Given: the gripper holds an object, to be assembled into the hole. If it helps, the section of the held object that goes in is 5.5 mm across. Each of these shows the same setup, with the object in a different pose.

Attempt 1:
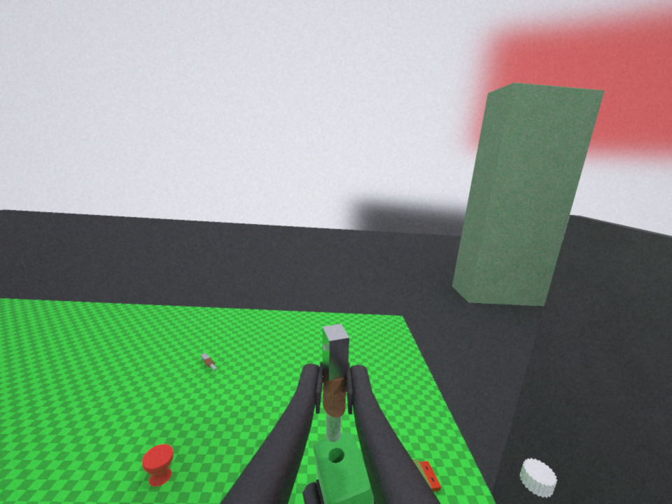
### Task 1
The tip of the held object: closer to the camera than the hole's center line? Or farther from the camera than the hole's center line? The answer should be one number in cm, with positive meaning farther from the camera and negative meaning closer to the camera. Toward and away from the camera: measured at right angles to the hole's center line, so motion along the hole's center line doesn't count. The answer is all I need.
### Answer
-0.15

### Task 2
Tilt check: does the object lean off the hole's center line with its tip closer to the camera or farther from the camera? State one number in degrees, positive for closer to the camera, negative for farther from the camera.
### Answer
-1.2

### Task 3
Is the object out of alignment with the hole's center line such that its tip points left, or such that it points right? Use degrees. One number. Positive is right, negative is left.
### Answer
-6.6
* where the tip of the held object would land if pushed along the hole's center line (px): (336, 458)
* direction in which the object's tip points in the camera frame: [-0.02, 0.95, 0.32]

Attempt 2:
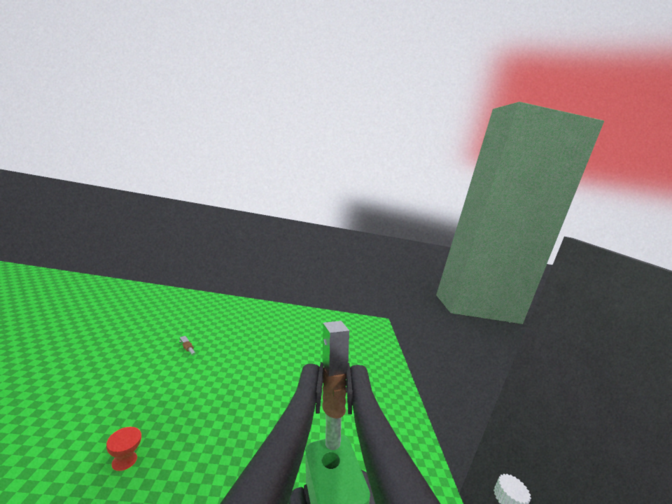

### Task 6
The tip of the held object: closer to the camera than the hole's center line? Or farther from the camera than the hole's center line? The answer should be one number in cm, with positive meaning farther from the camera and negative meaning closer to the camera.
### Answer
0.35

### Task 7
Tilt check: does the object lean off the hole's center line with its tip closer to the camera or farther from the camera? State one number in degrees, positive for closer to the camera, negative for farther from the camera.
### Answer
9.1

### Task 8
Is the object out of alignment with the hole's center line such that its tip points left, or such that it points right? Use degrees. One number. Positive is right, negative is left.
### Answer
-0.2
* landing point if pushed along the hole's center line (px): (332, 450)
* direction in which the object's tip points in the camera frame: [-0.02, 0.99, 0.17]

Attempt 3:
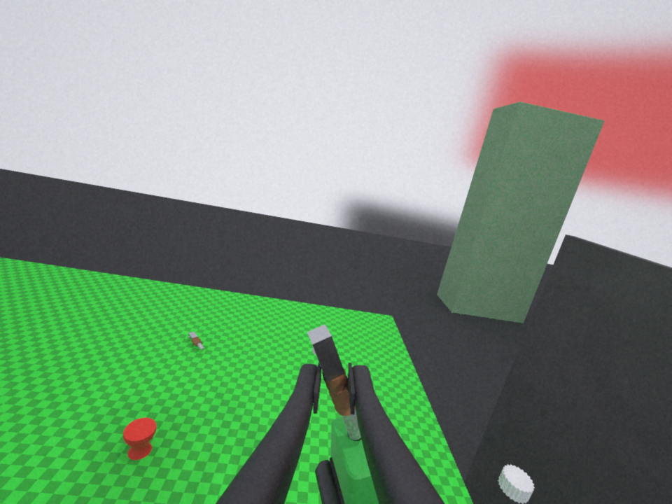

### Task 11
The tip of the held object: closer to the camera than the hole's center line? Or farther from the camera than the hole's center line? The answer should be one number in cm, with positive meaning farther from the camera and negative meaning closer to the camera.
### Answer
-0.23

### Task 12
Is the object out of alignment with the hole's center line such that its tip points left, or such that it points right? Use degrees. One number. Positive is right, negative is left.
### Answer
18.1
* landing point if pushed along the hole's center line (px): (356, 438)
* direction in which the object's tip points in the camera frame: [0.29, 0.91, 0.30]

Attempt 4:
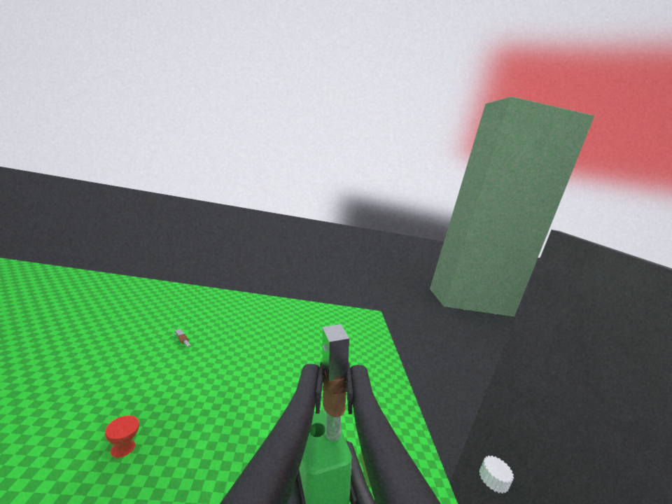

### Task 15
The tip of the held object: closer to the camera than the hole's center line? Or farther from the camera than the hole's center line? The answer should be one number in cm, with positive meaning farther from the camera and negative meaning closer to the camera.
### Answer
-0.39

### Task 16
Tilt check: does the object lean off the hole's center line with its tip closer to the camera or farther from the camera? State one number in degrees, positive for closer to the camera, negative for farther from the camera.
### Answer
0.0

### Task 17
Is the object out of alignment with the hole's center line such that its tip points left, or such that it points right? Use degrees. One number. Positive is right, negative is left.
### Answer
0.0
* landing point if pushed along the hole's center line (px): (333, 438)
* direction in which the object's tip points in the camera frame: [-0.02, 0.94, 0.34]

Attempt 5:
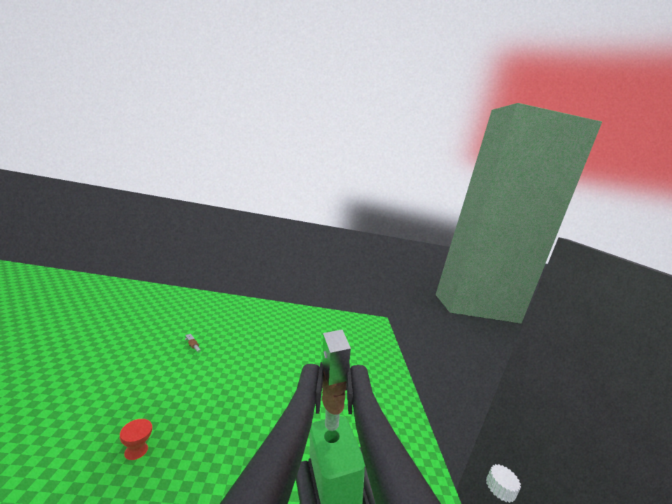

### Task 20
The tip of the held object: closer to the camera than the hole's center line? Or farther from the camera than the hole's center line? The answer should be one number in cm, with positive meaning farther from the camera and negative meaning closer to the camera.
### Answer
-0.31

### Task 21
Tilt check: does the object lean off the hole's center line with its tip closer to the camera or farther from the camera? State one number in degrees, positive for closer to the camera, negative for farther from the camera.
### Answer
-11.0

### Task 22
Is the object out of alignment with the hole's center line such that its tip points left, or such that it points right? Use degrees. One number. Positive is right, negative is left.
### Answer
-1.3
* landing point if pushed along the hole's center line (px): (331, 442)
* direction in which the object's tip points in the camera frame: [-0.04, 0.87, 0.50]

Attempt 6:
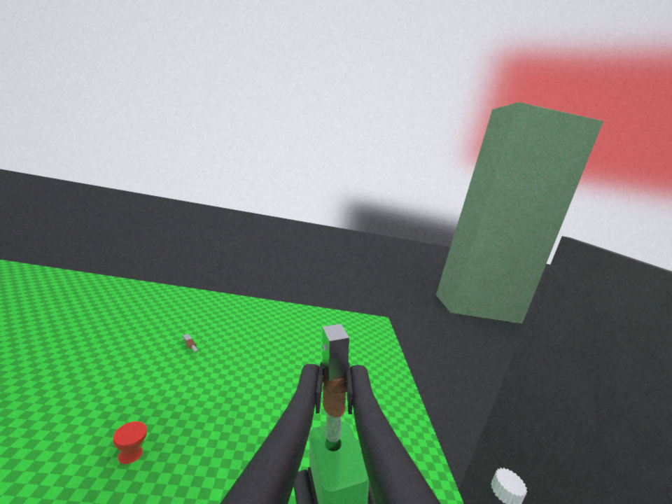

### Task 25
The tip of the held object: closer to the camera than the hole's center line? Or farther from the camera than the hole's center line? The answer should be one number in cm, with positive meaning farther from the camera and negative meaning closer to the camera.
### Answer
0.00

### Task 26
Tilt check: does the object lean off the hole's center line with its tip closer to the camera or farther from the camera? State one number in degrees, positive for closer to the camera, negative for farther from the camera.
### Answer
0.0

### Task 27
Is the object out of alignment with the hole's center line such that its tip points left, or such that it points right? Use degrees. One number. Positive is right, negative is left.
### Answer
0.0
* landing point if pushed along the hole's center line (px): (333, 443)
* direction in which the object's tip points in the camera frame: [-0.02, 0.95, 0.32]

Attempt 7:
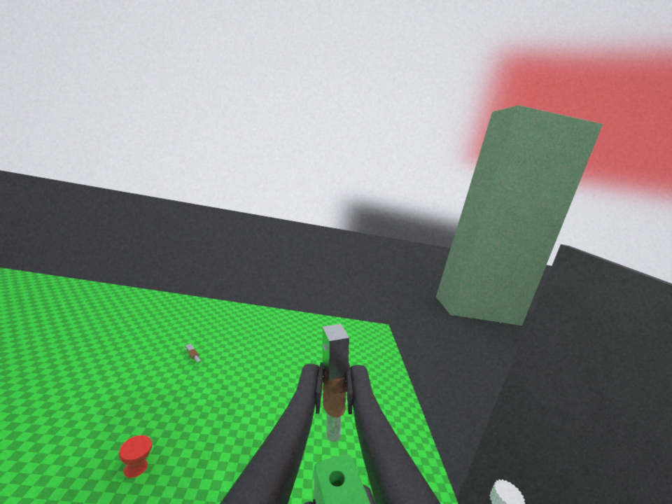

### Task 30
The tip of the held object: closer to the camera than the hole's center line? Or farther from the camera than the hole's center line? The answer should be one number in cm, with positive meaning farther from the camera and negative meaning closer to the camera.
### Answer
-0.01

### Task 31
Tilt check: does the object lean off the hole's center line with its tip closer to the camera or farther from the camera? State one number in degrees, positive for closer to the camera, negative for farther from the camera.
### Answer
0.0

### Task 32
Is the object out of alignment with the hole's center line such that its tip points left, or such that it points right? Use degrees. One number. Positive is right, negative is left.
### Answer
0.0
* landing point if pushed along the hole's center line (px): (332, 478)
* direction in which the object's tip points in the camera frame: [-0.02, 0.95, 0.32]

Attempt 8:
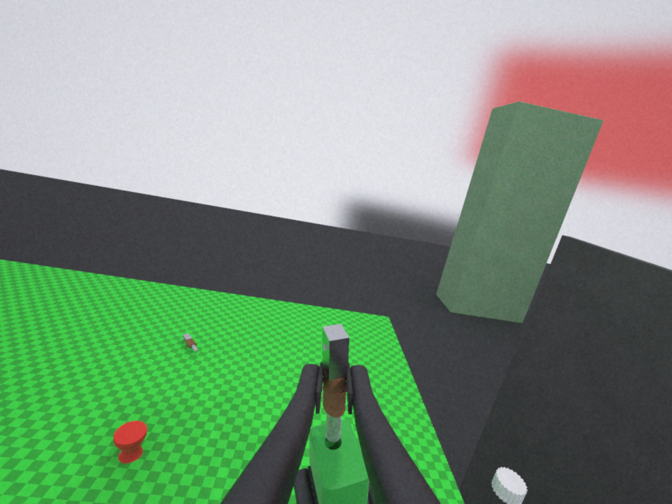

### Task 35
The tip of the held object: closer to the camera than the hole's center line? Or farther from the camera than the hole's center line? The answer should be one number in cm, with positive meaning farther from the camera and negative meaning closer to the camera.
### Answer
0.00

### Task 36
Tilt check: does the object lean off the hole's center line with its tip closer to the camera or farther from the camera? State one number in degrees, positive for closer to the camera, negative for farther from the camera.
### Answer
0.0

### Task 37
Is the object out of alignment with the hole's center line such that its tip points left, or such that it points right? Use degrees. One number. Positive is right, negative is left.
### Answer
-0.1
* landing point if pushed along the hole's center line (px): (333, 441)
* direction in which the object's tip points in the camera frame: [-0.02, 0.95, 0.32]
